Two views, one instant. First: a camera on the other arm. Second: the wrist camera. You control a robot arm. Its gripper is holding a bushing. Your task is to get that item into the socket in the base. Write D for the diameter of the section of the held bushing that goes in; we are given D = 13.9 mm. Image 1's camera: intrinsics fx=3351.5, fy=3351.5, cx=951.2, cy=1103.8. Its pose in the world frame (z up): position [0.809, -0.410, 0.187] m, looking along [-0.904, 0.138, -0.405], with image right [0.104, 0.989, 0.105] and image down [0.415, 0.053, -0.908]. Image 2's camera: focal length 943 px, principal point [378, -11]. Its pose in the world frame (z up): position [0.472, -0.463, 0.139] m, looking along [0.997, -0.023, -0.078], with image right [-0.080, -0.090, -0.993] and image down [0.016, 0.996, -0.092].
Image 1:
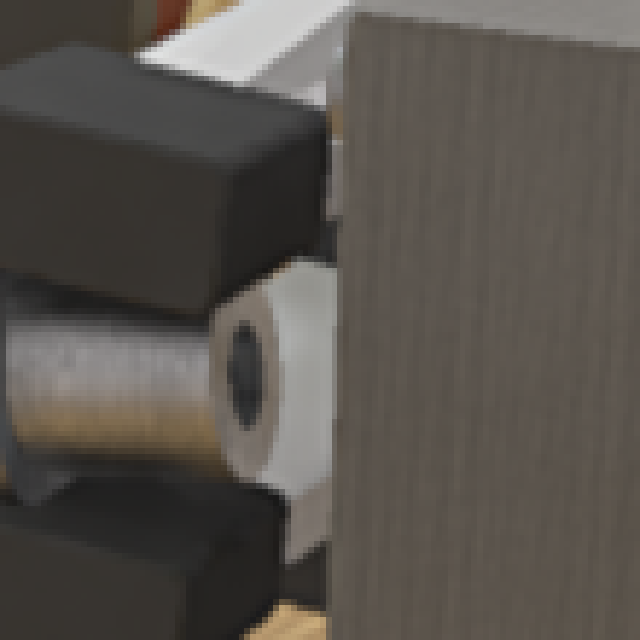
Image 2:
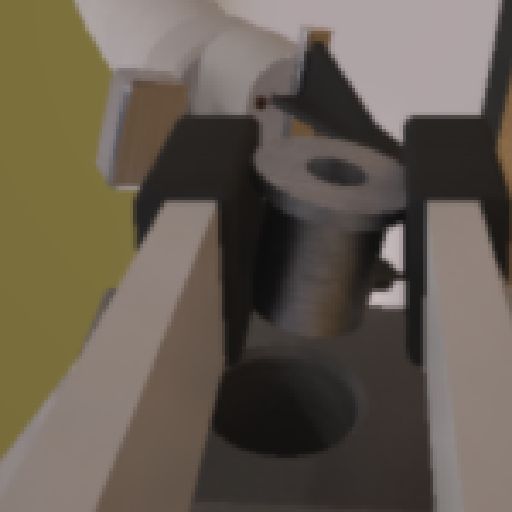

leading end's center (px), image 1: [246, 375]
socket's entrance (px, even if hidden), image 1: [430, 374]
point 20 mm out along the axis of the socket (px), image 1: [141, 334]
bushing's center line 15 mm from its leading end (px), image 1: [33, 371]
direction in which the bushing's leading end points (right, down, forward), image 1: [0.99, 0.05, -0.14]
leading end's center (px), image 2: [307, 301]
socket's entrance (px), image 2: [283, 396]
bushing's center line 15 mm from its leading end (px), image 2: [334, 183]
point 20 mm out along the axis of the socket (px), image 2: [298, 242]
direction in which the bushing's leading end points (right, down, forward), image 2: [-0.22, 0.95, 0.21]
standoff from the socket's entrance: 12.5 mm
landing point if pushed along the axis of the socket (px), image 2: [297, 395]
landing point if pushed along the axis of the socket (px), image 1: [427, 400]
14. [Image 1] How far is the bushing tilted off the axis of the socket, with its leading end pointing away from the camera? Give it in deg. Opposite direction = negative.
-1
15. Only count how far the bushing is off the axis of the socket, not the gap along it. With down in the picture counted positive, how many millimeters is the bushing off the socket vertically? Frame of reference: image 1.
1.7 mm
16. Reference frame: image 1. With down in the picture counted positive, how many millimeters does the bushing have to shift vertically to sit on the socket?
-1.7 mm
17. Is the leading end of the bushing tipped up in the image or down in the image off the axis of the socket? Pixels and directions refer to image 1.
up
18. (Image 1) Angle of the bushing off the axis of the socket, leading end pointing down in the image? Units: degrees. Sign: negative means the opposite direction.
-7
